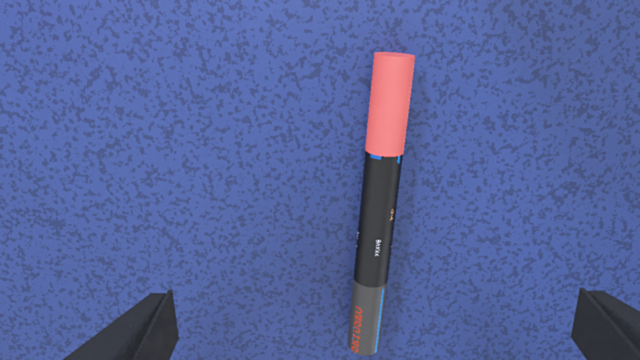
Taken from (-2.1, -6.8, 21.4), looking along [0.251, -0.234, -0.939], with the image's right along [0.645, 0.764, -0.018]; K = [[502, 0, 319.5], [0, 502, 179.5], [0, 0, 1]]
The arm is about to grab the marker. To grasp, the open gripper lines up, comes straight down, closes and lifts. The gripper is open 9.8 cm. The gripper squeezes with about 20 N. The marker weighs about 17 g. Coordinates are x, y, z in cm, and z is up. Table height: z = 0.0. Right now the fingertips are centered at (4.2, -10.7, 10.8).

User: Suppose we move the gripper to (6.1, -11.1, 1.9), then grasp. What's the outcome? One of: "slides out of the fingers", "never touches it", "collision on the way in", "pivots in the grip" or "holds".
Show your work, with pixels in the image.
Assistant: Open fingertips: (260, 223) and (491, 221)
Their height above the table: 1.9 cm
Way in: clear.
Between the pads: nothing. They close 0.2 cm short of it.
Answer: never touches it
